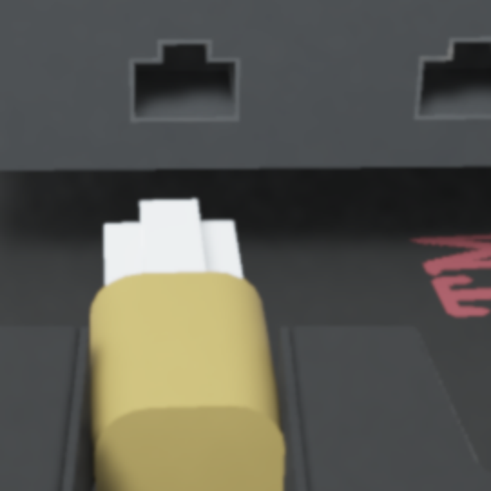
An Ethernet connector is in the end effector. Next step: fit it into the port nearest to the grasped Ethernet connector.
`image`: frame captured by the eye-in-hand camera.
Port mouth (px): [184, 90]
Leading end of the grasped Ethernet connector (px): [168, 253]
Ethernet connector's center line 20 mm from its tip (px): [179, 370]
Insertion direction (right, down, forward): [-0.02, -0.55, 0.83]
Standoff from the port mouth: 4.46 cm
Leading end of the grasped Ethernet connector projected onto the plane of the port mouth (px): [163, 74]
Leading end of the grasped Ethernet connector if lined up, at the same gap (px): [194, 272]
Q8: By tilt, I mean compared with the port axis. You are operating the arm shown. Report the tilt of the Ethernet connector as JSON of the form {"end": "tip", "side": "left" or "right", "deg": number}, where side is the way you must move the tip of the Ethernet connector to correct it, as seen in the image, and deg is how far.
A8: {"end": "tip", "side": "right", "deg": 1.8}
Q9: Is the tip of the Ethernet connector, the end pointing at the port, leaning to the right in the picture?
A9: No
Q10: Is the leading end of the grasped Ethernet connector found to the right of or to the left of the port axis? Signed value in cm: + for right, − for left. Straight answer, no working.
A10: -0.23
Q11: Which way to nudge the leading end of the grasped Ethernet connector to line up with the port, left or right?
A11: Right
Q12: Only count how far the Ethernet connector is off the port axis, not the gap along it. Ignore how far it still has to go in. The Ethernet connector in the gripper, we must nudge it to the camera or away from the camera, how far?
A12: Away from the camera, 2.0 mm.
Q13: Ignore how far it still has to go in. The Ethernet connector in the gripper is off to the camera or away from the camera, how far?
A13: To the camera, 2.0 mm.
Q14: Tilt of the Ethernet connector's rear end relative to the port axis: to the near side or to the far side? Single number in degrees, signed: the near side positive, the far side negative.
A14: -0.7
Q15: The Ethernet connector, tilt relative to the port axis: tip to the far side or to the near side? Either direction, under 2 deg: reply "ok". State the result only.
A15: ok
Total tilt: 1.9 deg
